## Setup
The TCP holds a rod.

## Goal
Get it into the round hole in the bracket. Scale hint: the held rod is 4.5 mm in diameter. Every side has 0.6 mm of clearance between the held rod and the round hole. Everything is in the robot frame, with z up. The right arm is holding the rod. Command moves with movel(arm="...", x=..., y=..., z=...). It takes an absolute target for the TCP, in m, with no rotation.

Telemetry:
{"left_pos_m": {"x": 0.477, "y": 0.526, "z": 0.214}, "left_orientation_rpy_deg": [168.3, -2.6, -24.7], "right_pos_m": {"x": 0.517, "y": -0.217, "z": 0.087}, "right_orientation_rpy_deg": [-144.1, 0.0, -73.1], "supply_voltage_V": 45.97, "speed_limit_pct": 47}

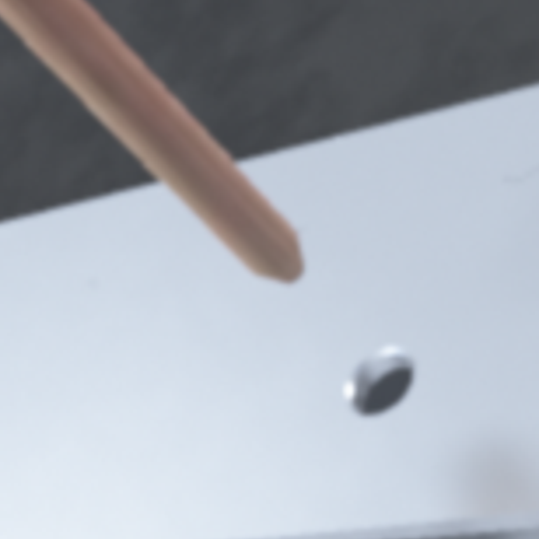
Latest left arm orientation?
[168.3, -2.6, -24.7]
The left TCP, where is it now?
{"x": 0.477, "y": 0.526, "z": 0.214}
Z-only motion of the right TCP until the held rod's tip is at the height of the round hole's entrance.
movel(arm="right", x=0.517, y=-0.217, z=0.073)
